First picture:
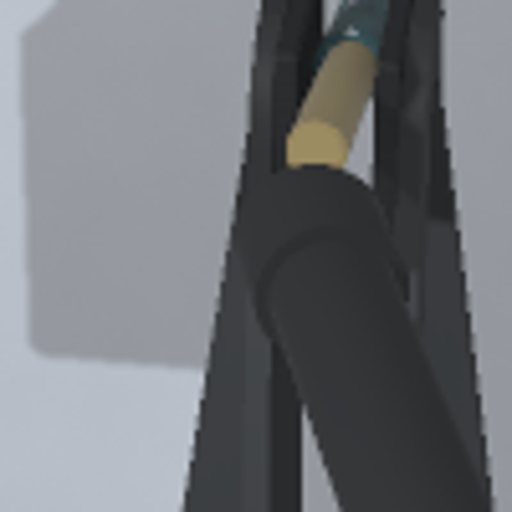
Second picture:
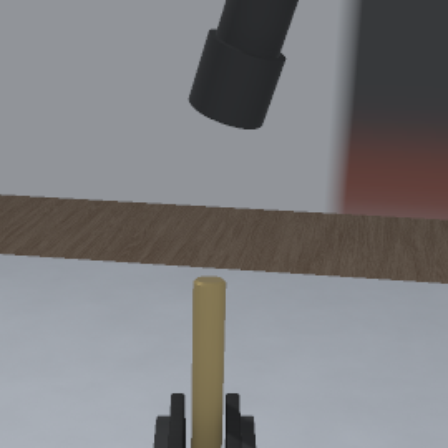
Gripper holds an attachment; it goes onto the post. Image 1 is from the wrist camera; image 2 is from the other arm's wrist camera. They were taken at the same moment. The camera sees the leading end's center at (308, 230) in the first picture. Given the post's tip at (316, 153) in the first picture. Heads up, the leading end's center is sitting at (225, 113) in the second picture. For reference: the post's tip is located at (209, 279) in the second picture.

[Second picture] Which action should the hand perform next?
Tilt the attachment's back end 16.9 deg left and 12.0 deg to the far side, pivoting on its leading end. Move the attachment 2 mm left. Then push it straight on.
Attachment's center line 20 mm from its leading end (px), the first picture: (359, 363)
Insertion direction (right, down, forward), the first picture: [0.04, -0.40, 0.92]
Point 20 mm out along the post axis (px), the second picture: (212, 149)
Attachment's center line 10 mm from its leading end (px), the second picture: (247, 45)
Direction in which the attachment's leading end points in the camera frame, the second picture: [-0.31, 0.77, 0.56]
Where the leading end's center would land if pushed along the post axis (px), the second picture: (221, 279)
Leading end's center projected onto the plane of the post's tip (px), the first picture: (338, 152)

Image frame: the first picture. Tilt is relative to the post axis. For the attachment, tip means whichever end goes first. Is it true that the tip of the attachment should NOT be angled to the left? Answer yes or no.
yes

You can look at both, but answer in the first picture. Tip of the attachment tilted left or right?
Left

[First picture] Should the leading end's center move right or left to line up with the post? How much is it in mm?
2 mm left

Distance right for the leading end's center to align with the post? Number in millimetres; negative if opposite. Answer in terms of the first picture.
-2

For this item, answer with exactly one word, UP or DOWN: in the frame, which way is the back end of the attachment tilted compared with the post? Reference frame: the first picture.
DOWN

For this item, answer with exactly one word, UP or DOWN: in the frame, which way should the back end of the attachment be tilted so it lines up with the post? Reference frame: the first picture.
UP

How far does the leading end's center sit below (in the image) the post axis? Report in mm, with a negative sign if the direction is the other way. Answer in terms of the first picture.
0
